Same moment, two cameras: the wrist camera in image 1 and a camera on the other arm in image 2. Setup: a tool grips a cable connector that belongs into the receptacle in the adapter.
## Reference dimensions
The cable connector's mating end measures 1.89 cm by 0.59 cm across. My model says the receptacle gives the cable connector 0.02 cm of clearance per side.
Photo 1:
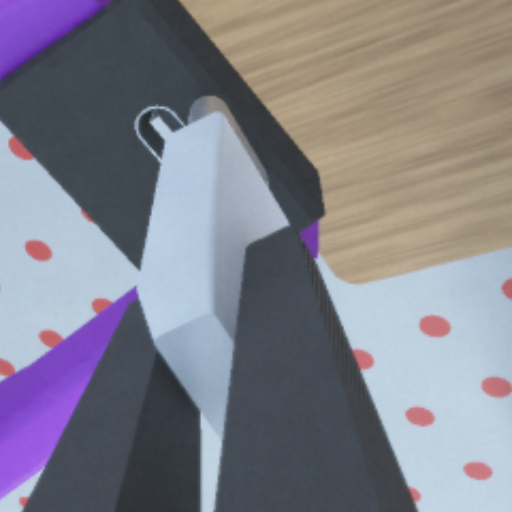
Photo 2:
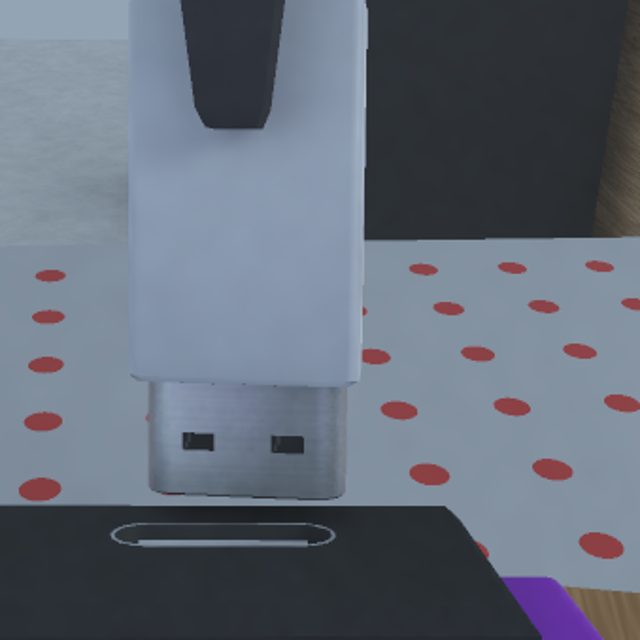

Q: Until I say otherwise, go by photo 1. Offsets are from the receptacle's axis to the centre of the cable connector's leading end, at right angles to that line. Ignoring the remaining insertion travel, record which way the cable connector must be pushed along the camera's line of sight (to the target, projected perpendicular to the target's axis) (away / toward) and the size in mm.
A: Away, 3.5 mm
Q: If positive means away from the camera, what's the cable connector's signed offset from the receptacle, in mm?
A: -3.5 mm
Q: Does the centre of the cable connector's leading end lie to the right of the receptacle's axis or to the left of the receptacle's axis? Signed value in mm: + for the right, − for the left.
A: +7.0
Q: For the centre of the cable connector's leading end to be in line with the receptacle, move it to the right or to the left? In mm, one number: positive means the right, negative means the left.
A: -7.0
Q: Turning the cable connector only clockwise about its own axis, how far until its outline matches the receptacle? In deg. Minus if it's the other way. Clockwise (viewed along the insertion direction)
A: -9
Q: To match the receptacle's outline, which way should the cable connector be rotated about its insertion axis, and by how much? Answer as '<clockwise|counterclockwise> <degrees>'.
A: counterclockwise 9
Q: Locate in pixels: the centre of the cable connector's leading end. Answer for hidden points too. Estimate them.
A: (229, 146)
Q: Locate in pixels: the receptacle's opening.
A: (183, 156)
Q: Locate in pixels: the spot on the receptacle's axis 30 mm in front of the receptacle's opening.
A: (167, 268)
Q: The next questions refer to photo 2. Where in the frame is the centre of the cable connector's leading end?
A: (246, 490)
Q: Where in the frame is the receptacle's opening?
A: (223, 534)
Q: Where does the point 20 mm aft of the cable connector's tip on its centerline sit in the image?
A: (247, 280)
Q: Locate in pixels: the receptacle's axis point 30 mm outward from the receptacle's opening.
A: (225, 196)
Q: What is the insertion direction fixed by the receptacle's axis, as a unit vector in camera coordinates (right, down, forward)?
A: [-0.01, 1.00, 0.08]
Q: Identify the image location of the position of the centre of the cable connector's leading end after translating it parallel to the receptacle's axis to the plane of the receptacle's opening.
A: (245, 511)
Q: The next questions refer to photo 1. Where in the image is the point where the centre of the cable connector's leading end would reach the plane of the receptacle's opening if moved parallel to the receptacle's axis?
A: (229, 140)
